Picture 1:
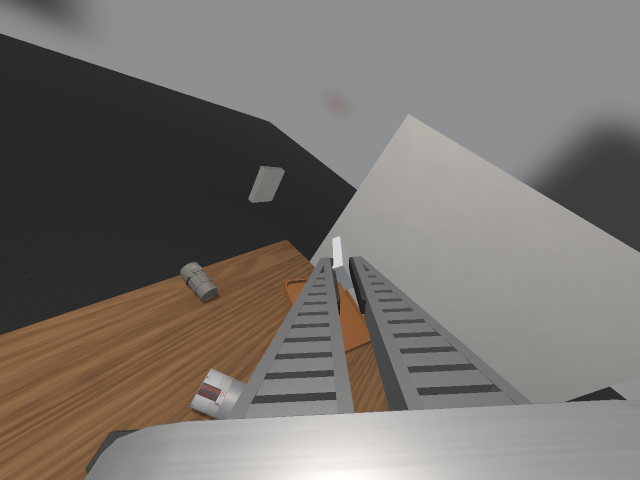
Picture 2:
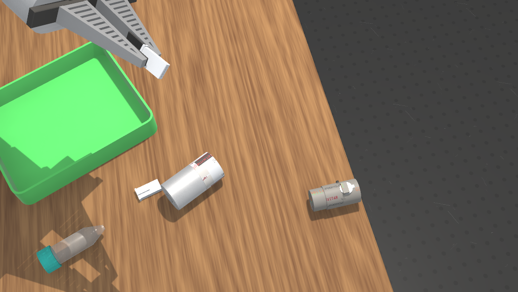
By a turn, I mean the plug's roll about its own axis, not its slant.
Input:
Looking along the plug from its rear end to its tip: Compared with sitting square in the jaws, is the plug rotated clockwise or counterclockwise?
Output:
counterclockwise
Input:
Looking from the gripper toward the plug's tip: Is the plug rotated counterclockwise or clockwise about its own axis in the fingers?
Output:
counterclockwise
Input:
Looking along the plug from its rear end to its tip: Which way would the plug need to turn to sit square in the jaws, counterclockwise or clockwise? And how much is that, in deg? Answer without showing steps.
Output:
clockwise, 22.9 degrees
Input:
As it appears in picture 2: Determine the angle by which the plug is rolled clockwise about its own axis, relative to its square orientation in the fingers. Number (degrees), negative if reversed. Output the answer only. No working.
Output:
22.9
